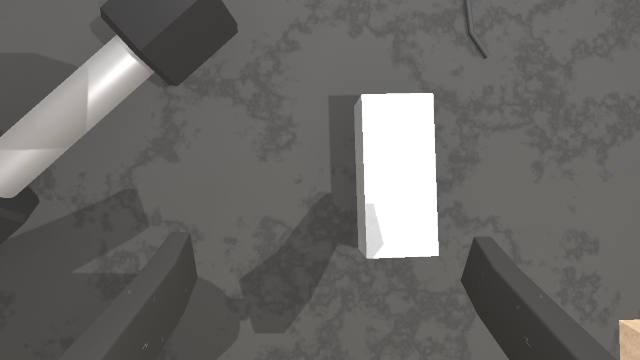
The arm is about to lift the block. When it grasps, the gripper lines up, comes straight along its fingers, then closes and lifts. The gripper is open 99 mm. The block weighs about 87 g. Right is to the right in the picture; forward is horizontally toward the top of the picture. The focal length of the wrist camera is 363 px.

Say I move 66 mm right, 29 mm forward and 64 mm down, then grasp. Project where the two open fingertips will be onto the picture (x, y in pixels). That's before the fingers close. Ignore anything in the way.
(353, 177) and (532, 181)

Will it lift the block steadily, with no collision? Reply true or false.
true
